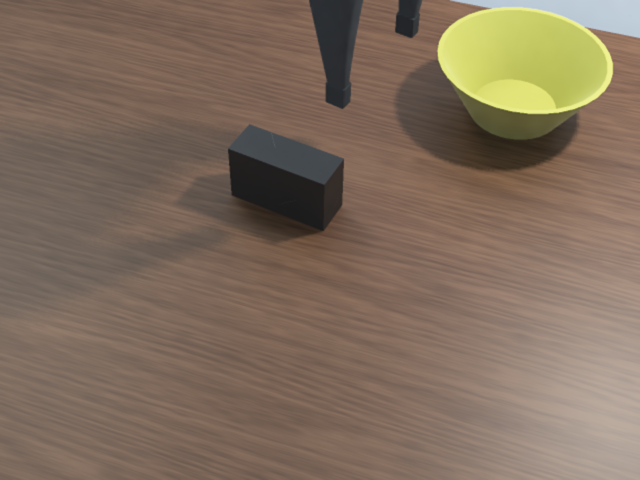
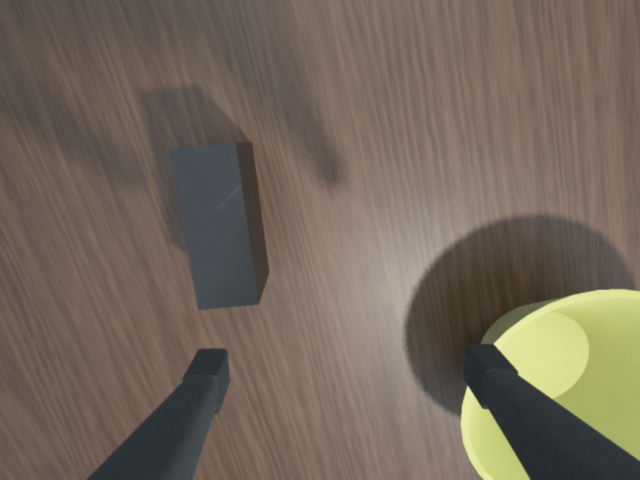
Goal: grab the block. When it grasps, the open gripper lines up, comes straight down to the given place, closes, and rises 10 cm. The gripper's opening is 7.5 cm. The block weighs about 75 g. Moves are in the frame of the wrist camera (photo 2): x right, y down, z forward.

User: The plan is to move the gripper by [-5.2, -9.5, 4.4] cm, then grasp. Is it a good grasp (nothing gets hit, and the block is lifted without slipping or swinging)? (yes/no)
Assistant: no

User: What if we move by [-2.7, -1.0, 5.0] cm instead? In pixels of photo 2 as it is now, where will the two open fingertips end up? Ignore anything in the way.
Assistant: [195, 307] and [361, 305]

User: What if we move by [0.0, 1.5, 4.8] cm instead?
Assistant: [255, 364] and [423, 362]

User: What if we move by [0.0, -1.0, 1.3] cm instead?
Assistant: [238, 324] and [449, 321]

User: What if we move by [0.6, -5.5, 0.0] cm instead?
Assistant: [248, 191] and [484, 189]
